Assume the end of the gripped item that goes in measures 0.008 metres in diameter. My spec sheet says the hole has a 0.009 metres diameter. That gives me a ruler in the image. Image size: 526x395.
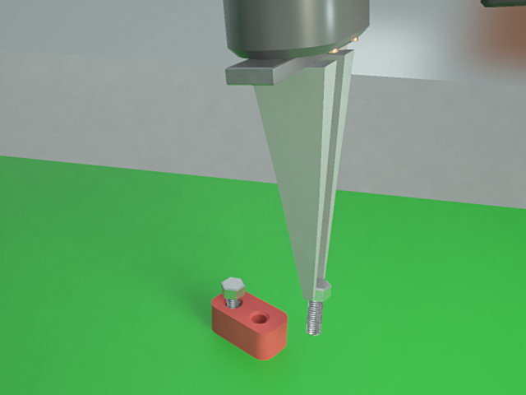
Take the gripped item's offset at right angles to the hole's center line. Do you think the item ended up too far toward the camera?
Yes

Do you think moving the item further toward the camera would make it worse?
Yes

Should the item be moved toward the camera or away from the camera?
away from the camera

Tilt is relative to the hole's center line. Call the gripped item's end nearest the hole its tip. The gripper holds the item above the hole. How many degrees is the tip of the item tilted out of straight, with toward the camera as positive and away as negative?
+5°

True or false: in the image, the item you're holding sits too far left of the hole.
False

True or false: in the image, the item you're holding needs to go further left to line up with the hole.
True
